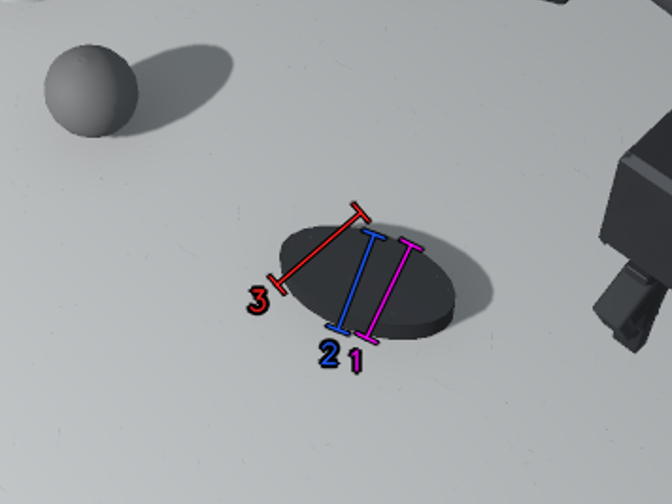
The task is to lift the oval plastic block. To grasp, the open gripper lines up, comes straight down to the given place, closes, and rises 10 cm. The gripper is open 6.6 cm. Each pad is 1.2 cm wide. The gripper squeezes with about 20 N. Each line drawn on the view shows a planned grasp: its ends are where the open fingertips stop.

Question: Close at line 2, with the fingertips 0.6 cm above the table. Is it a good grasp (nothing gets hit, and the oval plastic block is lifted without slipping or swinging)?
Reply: Yes.
